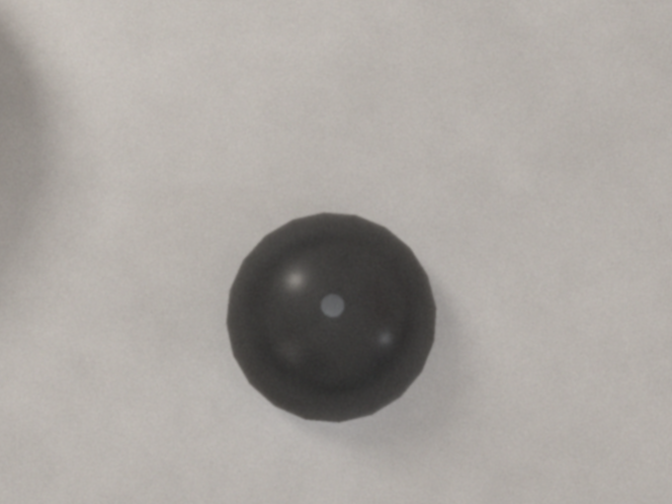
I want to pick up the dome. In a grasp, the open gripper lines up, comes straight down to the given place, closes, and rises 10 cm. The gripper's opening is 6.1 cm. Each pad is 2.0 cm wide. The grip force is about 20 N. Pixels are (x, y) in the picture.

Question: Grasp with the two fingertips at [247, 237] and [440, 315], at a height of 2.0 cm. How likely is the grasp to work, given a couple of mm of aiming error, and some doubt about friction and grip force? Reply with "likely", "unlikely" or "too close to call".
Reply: too close to call
